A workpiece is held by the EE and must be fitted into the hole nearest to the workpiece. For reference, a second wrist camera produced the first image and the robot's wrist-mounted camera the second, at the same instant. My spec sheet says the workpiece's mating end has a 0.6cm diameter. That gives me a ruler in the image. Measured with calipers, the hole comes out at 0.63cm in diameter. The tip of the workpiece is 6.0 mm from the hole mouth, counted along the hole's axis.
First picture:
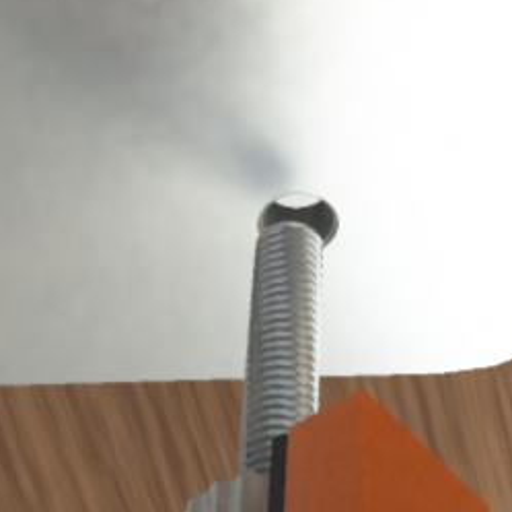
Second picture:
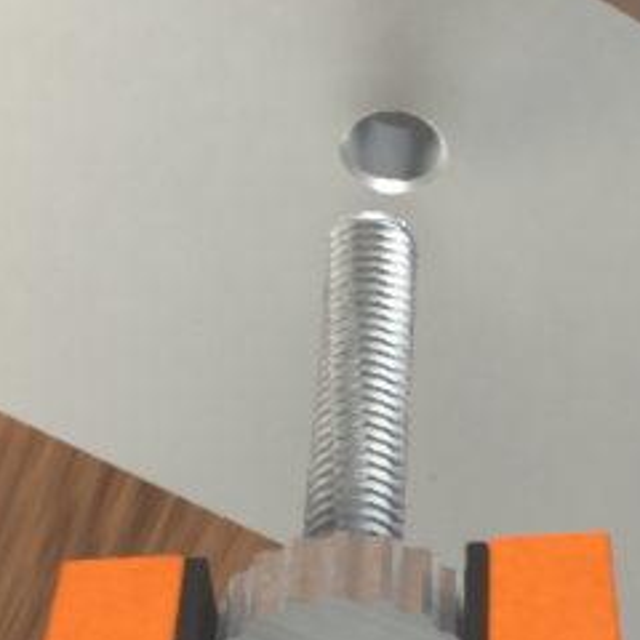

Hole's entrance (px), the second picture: (393, 151)
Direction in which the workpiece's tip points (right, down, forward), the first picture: [-0.05, -0.57, 0.82]
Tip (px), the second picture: (372, 242)
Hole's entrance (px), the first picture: (298, 224)
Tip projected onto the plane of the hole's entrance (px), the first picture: (288, 200)
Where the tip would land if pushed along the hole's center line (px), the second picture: (381, 182)
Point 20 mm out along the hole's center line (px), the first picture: (300, 387)
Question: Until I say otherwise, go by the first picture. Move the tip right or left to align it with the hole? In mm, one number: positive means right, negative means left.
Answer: +1
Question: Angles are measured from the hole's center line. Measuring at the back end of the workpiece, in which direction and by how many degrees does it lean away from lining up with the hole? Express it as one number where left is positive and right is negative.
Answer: +2.7°
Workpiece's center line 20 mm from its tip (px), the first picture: (279, 423)
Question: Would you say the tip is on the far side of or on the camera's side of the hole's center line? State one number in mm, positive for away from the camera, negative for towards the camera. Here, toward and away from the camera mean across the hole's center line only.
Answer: -3
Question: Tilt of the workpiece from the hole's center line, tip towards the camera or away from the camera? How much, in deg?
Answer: Towards, 1.9°
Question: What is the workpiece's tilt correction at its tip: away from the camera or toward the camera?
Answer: The tip needs 1.9° away from the camera.
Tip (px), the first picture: (289, 245)
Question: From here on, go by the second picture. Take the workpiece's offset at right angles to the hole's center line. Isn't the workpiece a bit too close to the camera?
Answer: No
